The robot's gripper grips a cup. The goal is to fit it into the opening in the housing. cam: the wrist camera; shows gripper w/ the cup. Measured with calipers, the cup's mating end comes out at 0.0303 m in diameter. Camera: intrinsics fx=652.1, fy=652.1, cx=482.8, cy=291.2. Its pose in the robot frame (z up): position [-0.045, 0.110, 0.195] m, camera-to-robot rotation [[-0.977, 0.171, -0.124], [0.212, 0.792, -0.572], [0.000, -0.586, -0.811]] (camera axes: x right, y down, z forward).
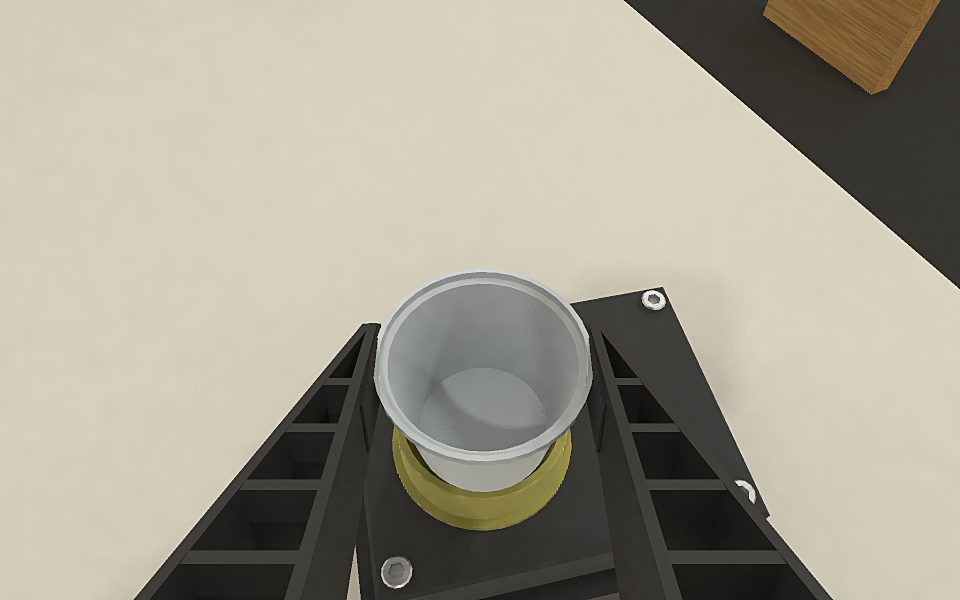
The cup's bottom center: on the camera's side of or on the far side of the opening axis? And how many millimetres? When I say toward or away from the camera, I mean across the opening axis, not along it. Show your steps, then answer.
Bottom at [483, 425], opening at [481, 413]
Gap along the axis ≈ 0.2 mm
Pushed straight in, it lands at [483, 425]
Its miss has a component of 12.5 px towards the camera
Scale that way ≈ 4.09 px/mm
Offset = 12.5 / 4.09 = 3.1 mm
=> Camera's side, 3.1 mm
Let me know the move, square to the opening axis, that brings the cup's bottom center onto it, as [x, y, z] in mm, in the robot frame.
[-0.3, -3.0, 0.0]
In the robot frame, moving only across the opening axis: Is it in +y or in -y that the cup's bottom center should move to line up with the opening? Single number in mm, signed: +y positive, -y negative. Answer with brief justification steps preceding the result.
Move right ≈ -0.3 mm, along [-0.98, 0.21, 0.00]
Move away from the camera ≈ 3.1 mm, along [-0.21, -0.98, 0.00]
y: -0.3 × 0.21 + 3.1 × -0.98 = -3.1 mm
=> -3.1
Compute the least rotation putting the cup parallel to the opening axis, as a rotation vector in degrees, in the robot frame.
[0, 0, 0]
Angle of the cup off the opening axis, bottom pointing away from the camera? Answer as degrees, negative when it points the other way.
0
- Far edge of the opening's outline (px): [481, 345]
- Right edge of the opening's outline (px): [560, 412]
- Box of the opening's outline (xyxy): [403, 345, 560, 490]
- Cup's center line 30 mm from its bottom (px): [483, 358]
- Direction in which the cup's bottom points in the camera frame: [0.00, 0.58, 0.81]
